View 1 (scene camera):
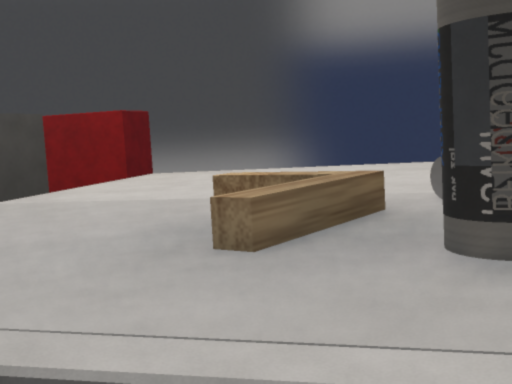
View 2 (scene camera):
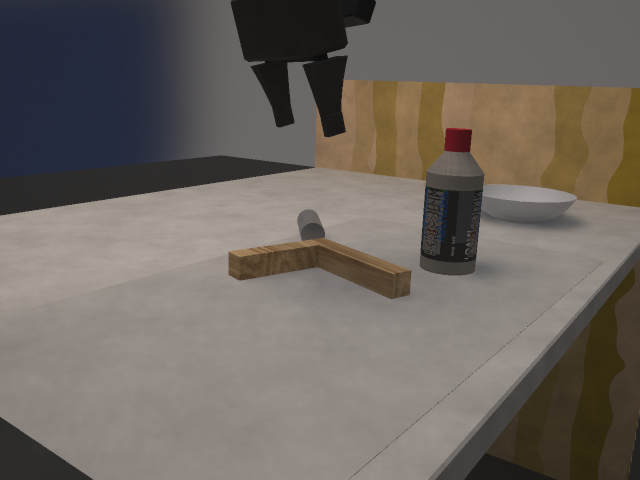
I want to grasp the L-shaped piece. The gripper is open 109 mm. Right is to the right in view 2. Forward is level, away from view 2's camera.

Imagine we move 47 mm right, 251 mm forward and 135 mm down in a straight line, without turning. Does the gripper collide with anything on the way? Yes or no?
No
